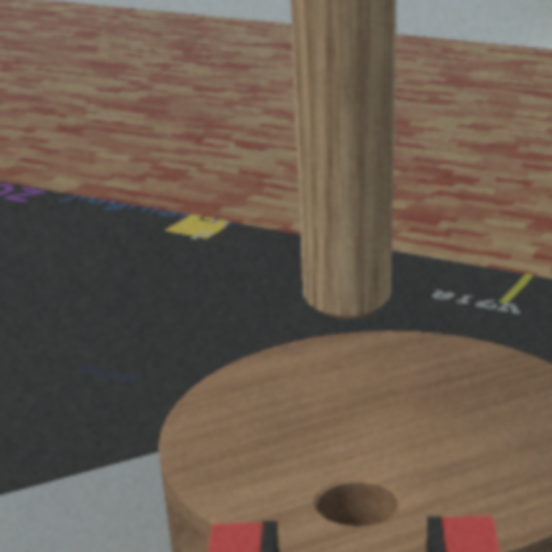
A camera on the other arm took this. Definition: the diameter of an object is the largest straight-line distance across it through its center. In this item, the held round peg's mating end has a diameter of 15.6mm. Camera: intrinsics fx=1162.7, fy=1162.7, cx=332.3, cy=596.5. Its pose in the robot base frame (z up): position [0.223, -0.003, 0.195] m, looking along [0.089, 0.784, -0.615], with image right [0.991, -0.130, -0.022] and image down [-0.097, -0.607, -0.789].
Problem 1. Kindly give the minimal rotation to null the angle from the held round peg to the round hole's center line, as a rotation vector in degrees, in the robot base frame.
[-9, 1, 0]
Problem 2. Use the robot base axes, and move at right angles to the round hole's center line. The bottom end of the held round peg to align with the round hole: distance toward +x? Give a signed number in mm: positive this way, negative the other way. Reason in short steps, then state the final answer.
Move to the right ≈ 1.4 mm, along [0.99, -0.14, 0.00]
Move further from the camera ≈ -1.5 mm, along [0.14, 0.99, 0.00]
x: 1.4 × 0.99 + -1.5 × 0.14 = 1.2 mm
Answer: +1.2
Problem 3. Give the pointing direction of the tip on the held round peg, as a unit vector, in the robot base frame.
[0.02, 0.16, -0.99]
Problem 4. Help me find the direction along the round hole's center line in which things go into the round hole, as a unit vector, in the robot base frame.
[0.00, 0.00, -1.00]
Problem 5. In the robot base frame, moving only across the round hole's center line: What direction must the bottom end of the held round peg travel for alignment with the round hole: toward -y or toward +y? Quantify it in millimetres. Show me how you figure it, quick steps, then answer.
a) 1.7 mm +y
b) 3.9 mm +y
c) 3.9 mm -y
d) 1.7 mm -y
Move to the right ≈ 1.4 mm, along [0.99, -0.14, 0.00]
Move further from the camera ≈ -1.5 mm, along [0.14, 0.99, 0.00]
y: 1.4 × -0.14 + -1.5 × 0.99 = -1.7 mm
Answer: d
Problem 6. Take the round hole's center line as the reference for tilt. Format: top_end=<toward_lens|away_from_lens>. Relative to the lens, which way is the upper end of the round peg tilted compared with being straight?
top_end=toward_lens
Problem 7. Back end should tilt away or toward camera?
away
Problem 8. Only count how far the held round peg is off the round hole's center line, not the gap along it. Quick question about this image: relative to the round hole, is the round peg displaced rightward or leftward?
It's displaced leftward.
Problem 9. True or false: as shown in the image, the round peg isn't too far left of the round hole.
False
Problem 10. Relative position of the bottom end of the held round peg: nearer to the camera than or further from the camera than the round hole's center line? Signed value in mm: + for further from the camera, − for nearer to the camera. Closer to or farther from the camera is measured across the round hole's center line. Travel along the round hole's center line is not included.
+1.5
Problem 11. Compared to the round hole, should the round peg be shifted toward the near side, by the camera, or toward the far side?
Toward the near side, 1.5 mm.
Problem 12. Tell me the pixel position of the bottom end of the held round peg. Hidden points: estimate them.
(347, 300)
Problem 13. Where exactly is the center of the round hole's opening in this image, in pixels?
(357, 501)
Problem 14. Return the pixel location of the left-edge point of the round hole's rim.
(317, 501)
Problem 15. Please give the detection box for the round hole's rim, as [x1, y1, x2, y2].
[317, 479, 397, 523]
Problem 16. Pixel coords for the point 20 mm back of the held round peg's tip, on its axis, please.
(346, 195)
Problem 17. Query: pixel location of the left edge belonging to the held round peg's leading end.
(314, 300)
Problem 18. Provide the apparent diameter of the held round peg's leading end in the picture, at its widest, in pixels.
65
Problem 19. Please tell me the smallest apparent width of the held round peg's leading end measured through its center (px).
36
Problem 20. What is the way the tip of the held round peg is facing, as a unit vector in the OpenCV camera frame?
[0.02, 0.68, 0.73]
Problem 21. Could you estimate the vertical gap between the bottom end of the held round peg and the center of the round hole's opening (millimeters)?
41.8
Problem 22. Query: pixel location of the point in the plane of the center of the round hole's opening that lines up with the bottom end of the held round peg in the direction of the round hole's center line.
(350, 497)
